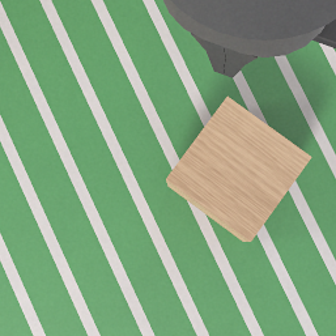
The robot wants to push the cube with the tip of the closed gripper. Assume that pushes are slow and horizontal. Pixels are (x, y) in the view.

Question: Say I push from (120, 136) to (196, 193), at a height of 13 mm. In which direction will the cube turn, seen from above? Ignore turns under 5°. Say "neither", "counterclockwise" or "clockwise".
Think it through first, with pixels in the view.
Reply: In the view, it goes mostly right.
The center of mass is at (235, 172).
The push's line passes below the center of mass.
Pushing right, below the center of mass, turns it counterclockwise.
Answer: counterclockwise
